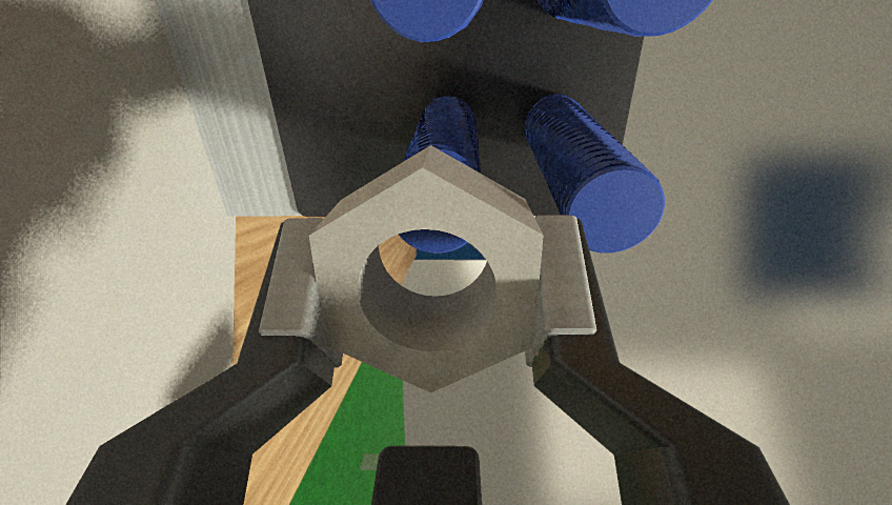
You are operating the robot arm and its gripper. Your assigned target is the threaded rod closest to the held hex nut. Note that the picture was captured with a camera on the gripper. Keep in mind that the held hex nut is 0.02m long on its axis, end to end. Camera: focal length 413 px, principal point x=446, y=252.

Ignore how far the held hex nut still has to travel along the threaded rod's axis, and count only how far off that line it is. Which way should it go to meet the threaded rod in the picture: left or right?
Left

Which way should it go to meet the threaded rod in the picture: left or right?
Left

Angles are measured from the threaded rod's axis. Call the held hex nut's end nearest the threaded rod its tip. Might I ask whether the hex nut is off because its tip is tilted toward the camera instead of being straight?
No

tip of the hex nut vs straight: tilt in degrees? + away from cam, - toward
+7°

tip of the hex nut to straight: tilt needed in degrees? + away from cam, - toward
-7°

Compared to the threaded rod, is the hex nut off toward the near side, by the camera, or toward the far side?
Toward the far side, 1.7 mm.

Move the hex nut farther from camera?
No

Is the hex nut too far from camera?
Yes
